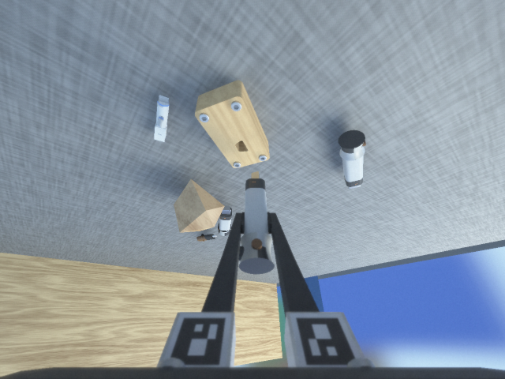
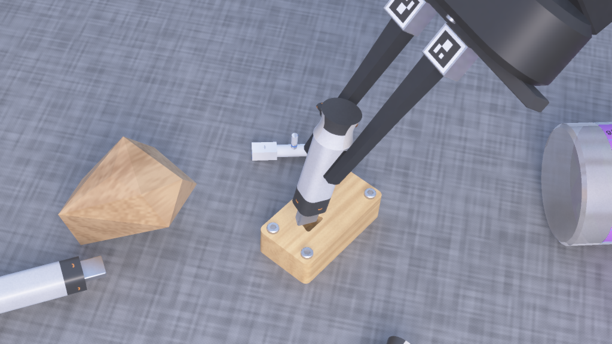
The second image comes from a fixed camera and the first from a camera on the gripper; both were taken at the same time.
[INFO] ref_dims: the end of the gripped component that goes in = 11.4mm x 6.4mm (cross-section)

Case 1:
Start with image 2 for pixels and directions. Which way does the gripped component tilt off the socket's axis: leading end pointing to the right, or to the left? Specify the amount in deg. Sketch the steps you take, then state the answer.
Leading end at (304, 219)
50 mm back along its center line: (329, 147)
If it were straight, that would be at (310, 155)
The difference has a component of 18.6 px to the right
At about 2.16 px/mm, that's 18.6 / 2.16 = 8.6 mm
Its rear end leans asin(8.6 / 50) = 10° that way, so its leading end points to the left
Final answer: Left, 10°
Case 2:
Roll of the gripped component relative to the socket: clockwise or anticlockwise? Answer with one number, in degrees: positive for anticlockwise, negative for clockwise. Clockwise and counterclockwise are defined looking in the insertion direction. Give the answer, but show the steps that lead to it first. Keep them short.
Across its leading end, its midline runs from (295, 221) to (313, 217)
Matched to the socket, that would run from (297, 224) to (310, 214)
So it's rolled about 21° clockwise
Final answer: -21
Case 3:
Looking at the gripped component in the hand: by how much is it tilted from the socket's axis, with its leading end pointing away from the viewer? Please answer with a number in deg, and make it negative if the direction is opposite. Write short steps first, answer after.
Leading end at (304, 219)
50 mm back along its center line: (329, 147)
If it were straight, that would be at (310, 155)
The difference has a component of 11.4 px away from the viewer
At about 1.64 px/mm, that's 11.4 / 1.64 = 7.0 mm
Its rear end leans asin(7.0 / 50) = 8° that way, so its leading end points toward the viewer
Final answer: -8
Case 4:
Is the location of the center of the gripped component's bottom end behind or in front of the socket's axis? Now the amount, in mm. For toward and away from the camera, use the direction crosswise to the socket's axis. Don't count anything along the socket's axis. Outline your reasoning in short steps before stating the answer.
Image 2: leading end at (304, 219), socket at (310, 221)
Image 1: leading end at (255, 176), socket at (241, 147)
Let g be the gap along the axis, d the offset away from image 2's camera, and s the offset to the right in image 2
s ≈ -3.4 mm
In image 2 it looks 0.6 mm out along the axis: 0.6 g + 0.8 d = 0.6
In image 1 it looks 22.2 mm out along the axis: 0.72 g - 0.35 d - 0.6 s = 22.2
Solving: g = 20.8 mm, d = -14.8 mm
Final answer: In front, 14.8 mm
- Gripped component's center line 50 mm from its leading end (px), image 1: (256, 230)
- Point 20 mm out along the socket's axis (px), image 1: (240, 167)
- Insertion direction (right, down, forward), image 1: [-0.02, -0.84, 0.54]
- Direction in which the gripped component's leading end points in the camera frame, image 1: [0.00, -0.70, 0.71]
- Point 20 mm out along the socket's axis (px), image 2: (313, 198)
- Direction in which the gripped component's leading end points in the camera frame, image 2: [-0.23, 0.71, 0.67]
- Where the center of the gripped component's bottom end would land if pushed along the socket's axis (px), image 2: (302, 243)
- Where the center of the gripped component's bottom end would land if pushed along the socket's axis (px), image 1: (254, 156)
